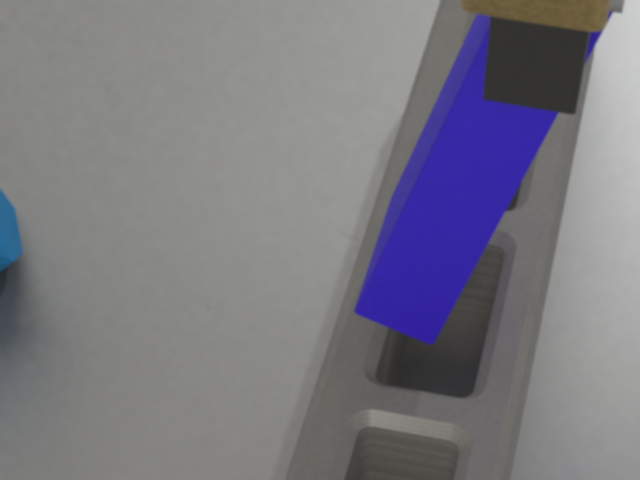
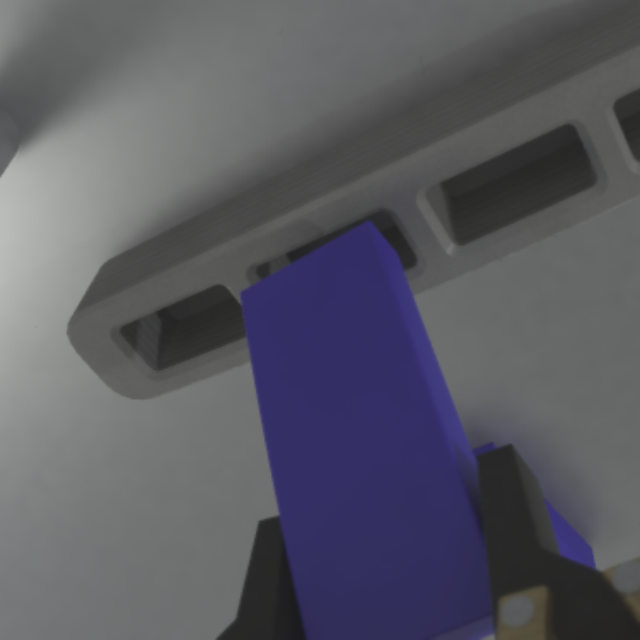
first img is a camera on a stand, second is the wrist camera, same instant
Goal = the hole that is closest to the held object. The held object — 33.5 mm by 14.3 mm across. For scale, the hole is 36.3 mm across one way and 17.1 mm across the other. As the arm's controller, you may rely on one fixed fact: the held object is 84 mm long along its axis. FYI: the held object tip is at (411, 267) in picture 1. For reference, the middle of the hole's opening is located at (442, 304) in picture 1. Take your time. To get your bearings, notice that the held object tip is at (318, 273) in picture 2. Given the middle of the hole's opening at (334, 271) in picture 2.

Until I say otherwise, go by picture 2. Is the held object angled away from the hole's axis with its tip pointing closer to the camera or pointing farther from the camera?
closer
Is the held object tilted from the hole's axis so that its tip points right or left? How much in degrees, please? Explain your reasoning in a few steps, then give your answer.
Tip at (318, 273)
50 mm back along its center line: (373, 473)
If it were straight, that would be at (288, 445)
The difference has a component of 90.0 px right
At about 5.85 px/mm, that's 90.0 / 5.85 = 15.4 mm
Its tail end leans asin(15.4 / 50) = 18° that way, so its tip points left
Answer: 18° left
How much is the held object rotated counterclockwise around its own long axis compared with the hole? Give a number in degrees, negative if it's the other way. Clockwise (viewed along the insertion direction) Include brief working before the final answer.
Across its tip, its midline runs from (256, 307) to (384, 237)
Matched to the hole, that would run from (256, 307) to (384, 237)
So it's rolled about 0°
Answer: 0
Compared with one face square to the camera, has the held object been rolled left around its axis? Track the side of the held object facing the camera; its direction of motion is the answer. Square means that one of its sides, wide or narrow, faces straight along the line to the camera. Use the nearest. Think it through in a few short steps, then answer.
Across its tip, its midline runs from (256, 307) to (384, 237)
Square to the camera, that would run from (245, 292) to (392, 255)
So it's rolled about 21° left
Answer: yes
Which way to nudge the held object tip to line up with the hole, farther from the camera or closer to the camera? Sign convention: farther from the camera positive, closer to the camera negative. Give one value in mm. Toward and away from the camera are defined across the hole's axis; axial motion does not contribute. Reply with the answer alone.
+4.6
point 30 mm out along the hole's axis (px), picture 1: (446, 182)
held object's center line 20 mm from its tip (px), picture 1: (453, 183)
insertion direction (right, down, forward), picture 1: [0.04, 0.69, 0.72]
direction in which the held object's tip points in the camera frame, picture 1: [-0.30, 0.70, 0.65]
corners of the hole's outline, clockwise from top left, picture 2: (250, 273), (385, 212), (421, 268), (289, 323)
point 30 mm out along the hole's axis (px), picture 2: (322, 357)
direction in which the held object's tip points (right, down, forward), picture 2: [-0.26, -0.60, 0.76]
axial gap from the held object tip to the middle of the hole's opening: 8.3 mm
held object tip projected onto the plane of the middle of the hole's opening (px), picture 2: (322, 253)
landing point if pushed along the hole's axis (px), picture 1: (411, 298)
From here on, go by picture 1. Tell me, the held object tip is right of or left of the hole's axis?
left
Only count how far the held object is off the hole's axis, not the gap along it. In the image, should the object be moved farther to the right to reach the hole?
Yes
